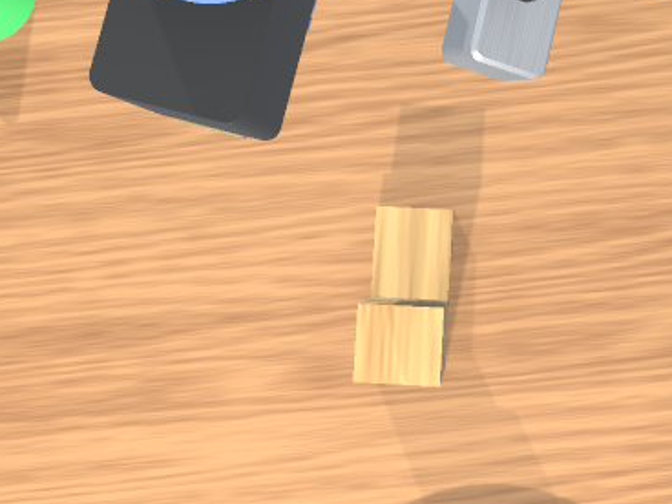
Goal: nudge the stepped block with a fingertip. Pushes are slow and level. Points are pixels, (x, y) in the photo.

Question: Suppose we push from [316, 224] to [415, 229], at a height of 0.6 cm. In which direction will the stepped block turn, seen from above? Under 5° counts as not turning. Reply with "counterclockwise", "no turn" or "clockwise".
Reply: clockwise
